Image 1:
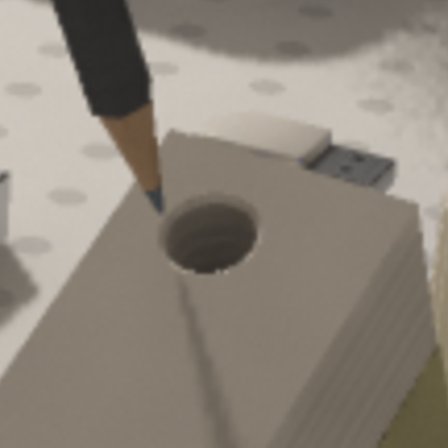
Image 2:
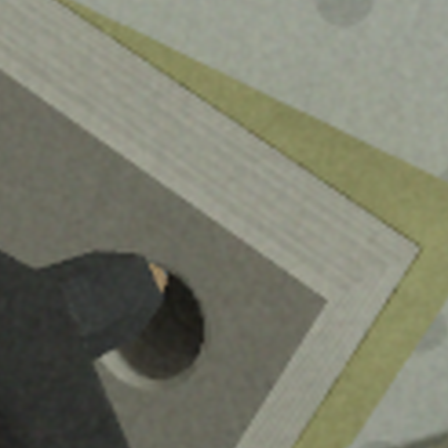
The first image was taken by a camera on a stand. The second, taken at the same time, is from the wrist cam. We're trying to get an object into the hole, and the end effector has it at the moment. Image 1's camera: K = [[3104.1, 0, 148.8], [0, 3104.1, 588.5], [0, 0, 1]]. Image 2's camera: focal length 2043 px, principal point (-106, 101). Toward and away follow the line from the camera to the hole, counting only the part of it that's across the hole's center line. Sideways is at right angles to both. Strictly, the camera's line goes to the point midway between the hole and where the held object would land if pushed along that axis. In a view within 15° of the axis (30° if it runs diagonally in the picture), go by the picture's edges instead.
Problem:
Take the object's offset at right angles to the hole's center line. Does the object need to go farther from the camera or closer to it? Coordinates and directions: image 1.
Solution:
Closer to the camera, by 3.5 mm.

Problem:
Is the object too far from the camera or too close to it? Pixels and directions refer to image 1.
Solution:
Too far from the camera, by 3.5 mm.

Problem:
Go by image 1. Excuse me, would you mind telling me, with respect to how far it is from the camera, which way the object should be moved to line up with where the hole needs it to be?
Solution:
Nearer the camera

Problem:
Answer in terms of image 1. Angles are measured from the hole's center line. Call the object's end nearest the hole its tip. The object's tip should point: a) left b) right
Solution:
a

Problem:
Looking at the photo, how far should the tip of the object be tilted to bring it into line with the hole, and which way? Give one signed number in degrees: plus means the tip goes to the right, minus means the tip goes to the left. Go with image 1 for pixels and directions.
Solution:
-5°

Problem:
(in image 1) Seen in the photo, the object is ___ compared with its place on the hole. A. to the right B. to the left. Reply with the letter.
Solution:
B

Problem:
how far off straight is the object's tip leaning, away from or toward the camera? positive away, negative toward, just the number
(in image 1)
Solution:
-12°

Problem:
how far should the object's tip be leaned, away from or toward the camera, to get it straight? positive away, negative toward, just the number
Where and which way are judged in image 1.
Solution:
+12°
